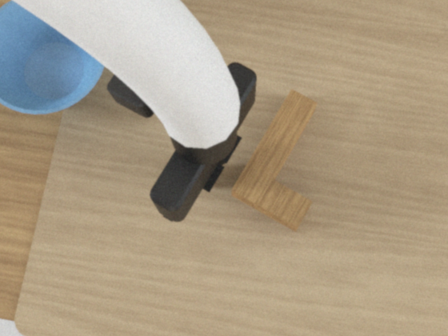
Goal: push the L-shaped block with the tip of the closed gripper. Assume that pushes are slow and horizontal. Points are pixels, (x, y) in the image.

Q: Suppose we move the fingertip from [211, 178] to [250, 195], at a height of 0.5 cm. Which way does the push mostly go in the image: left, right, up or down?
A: right

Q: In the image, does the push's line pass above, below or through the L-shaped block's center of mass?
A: Below it

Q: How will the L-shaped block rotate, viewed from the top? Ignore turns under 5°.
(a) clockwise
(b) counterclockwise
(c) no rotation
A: b
